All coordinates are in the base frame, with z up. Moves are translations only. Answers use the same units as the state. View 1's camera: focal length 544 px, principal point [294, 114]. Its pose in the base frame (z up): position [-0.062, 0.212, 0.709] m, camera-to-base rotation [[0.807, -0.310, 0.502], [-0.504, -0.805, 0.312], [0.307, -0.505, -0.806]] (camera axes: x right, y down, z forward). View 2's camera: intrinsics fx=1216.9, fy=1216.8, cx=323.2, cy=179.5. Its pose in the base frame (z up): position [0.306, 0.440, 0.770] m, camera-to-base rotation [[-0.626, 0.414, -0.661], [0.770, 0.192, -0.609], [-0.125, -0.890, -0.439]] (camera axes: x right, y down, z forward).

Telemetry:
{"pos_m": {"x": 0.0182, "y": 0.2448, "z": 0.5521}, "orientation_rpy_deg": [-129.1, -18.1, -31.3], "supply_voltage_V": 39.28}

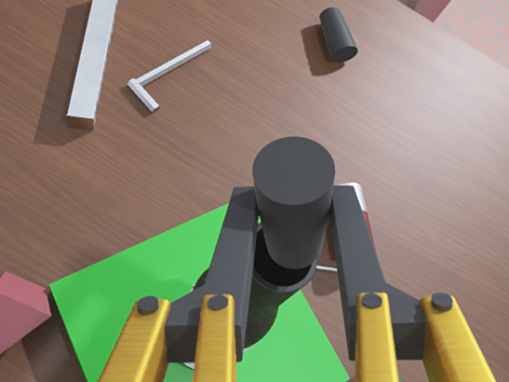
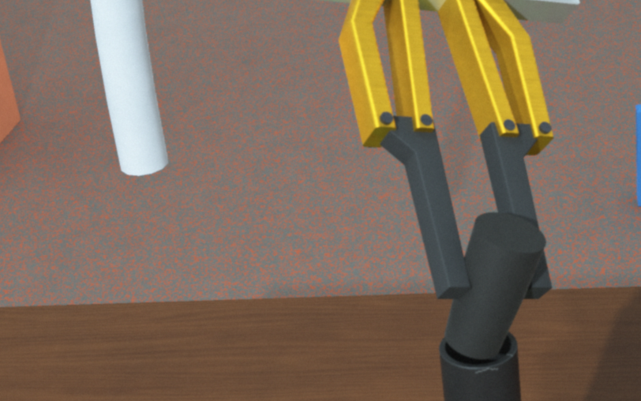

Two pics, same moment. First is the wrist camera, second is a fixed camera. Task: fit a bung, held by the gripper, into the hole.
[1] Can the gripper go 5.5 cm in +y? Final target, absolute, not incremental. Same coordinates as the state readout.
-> {"x": 0.0182, "y": 0.2998, "z": 0.5521}
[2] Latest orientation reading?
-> [-129.1, -18.1, -31.3]
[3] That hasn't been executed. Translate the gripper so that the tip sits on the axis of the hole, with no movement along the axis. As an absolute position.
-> {"x": 0.0139, "y": 0.2442, "z": 0.5521}
